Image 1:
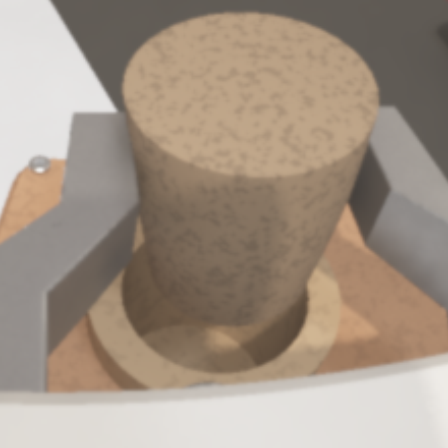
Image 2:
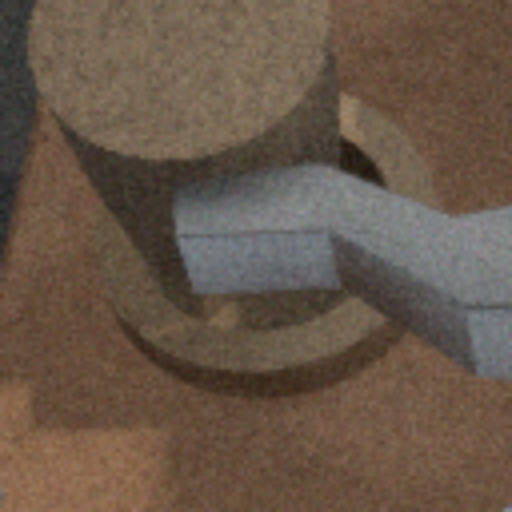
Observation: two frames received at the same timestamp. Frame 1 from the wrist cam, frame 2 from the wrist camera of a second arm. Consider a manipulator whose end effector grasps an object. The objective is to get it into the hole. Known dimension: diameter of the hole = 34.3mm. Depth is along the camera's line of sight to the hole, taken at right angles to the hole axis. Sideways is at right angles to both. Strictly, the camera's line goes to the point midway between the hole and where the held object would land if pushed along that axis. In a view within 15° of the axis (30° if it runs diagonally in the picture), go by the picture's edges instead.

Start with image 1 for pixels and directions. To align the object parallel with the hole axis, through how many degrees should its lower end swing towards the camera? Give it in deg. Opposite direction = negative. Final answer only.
+2
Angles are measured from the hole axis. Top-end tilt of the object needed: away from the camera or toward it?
The top end needs tilting 2° away from the camera.
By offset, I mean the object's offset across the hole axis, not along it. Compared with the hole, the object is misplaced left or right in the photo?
Right
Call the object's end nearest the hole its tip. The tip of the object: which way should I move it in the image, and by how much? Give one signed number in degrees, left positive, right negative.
4°
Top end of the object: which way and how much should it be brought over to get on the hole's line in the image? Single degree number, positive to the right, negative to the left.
4°
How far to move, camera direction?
4.5 mm toward the camera.
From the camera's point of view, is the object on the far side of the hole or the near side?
The far side
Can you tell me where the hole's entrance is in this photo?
(216,290)
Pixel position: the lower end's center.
(230,257)
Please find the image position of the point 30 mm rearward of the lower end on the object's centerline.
(246,134)
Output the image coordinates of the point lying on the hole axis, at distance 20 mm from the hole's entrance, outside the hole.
(235,218)
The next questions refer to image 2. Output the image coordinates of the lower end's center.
(230,192)
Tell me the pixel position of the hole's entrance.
(265,222)
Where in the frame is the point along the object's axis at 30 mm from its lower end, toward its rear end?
(192,72)
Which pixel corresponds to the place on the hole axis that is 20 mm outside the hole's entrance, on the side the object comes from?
(242,137)
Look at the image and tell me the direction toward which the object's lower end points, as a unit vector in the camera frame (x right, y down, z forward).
[0.02, 0.43, 0.90]
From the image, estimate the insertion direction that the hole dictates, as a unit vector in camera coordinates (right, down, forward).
[0.04, 0.50, 0.87]
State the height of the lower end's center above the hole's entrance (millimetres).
4.7 mm
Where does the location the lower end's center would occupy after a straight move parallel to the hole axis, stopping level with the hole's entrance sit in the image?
(236,211)
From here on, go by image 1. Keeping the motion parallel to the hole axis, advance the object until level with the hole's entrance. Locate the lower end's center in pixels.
(226,272)
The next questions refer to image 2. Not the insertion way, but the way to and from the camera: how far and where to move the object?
3.1 mm closer to the camera
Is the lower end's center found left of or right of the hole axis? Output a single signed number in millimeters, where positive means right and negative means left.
-3.4
